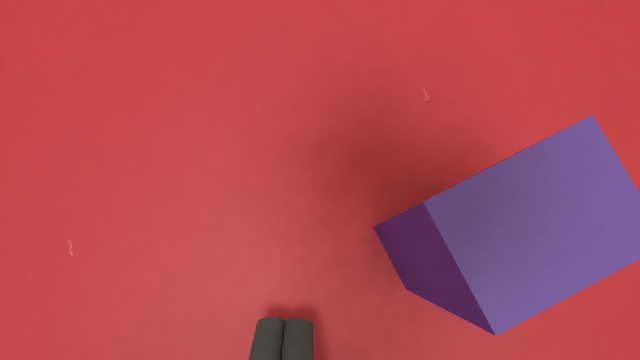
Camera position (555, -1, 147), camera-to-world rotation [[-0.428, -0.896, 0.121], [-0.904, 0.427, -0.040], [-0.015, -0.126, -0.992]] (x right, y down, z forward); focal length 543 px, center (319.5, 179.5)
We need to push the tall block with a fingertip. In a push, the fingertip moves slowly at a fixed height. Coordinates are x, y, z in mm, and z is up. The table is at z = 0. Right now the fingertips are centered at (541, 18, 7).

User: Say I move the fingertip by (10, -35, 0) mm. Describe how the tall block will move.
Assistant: It slides, and turns clockwise by about 20° (seen from above).
